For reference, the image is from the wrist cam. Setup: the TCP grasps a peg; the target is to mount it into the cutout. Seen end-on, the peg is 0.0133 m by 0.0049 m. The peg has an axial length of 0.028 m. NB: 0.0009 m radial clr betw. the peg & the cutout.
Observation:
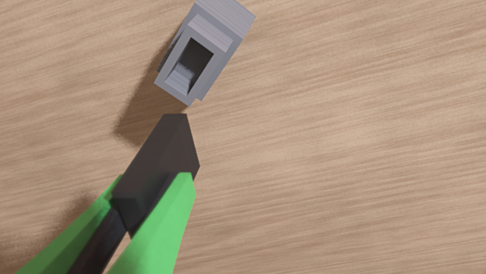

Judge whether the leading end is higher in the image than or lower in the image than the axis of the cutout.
Lower

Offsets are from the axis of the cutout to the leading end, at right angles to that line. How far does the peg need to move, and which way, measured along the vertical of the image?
5.3 mm toward the top

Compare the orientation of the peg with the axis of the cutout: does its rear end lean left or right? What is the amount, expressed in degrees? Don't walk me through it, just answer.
Right, 1 degree

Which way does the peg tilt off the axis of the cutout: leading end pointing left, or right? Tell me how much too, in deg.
Left, 1 degree

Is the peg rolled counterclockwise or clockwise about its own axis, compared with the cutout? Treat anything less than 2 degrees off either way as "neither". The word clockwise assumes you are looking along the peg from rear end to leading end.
Counterclockwise

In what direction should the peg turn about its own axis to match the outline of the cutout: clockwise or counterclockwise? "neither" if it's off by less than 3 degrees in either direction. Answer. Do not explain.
Clockwise

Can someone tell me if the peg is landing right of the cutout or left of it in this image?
It's landing right of it.

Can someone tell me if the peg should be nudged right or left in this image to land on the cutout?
It should be nudged left.
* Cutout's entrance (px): [188, 68]
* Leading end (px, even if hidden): [183, 139]
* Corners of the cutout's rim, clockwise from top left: [190, 36], [214, 53], [186, 96], [164, 81]
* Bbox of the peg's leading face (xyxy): [168, 114, 197, 162]
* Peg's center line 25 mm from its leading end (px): [143, 212]
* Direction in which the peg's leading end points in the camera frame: [0.06, -0.62, 0.78]
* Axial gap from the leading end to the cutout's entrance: 2.73 cm
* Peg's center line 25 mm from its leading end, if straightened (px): [141, 212]
